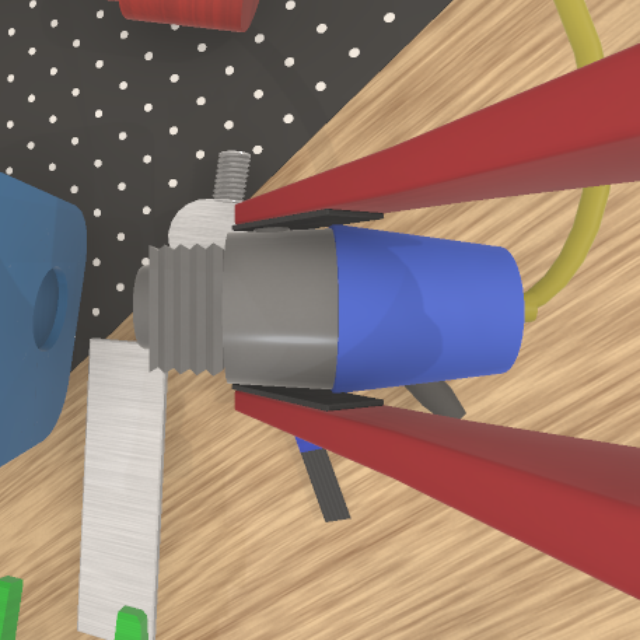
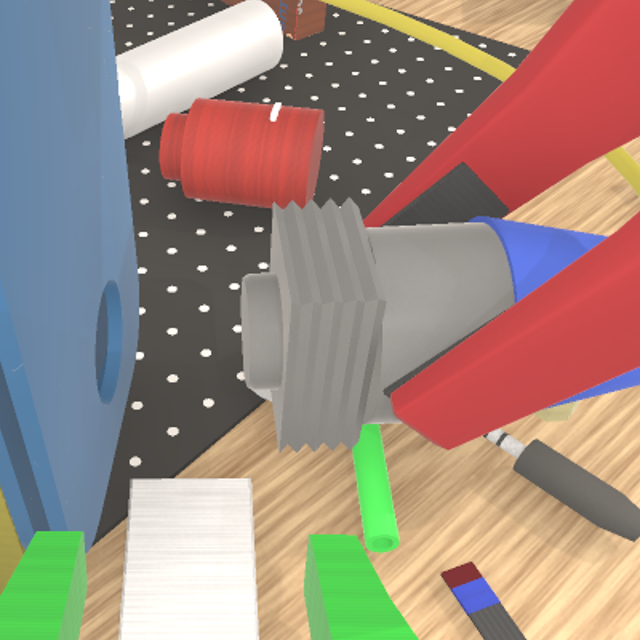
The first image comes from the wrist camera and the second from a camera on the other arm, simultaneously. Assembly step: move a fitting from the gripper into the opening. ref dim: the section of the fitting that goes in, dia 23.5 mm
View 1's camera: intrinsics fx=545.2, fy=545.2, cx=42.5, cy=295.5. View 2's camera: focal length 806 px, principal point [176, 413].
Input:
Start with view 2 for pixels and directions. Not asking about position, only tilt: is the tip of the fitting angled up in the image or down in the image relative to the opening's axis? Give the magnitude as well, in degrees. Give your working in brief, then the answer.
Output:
Tip at [245, 332]
30 mm back along its center line: [393, 325]
If it were straight, that would be at [396, 340]
The difference has a component of 15.0 px up in the image
At about 5.03 px/mm, that's 15.0 / 5.03 = 3.0 mm
Its back end leans asin(3.0 / 30) = 6° that way, so its tip points down in the image
Final answer: Down, 6 deg

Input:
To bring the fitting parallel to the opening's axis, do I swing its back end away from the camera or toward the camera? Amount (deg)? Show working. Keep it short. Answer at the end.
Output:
If it were straight, the fitting would be seen about 88° from end-on
It's seen about 94° from end-on
Its back end leans 94 - 88 = 6° away from the camera, so its tip points toward the camera
Final answer: Toward, 6 deg

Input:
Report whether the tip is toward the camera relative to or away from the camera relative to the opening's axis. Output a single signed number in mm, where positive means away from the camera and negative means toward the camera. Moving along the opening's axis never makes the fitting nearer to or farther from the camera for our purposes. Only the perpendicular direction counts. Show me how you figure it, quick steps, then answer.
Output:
View 2: tip at [245, 332], opening at [109, 342]
View 1: tip at [142, 307], opening at [51, 309]
Let g be the gap along the axis, d the offset away from view 2's camera, and s the offset downward in view 2
s ≈ -3.5 mm
In view 2 it looks 27.2 mm out along the axis: 0.98 g + 0.2 d = 27.2
In view 1 it looks -5.0 mm across the axis (down is positive): -0.78 d + 0.62 s = -5.0
Solving: g = 27.0 mm, d = 3.6 mm
Final answer: +3.6
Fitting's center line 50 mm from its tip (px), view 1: [346, 308]
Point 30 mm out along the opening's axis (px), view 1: [150, 326]
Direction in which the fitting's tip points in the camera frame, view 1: [-0.92, 0.00, 0.39]
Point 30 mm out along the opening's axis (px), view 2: [258, 350]
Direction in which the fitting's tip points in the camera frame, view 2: [-1.00, 0.05, 0.02]
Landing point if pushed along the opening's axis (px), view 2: [114, 326]
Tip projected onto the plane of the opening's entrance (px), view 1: [53, 292]
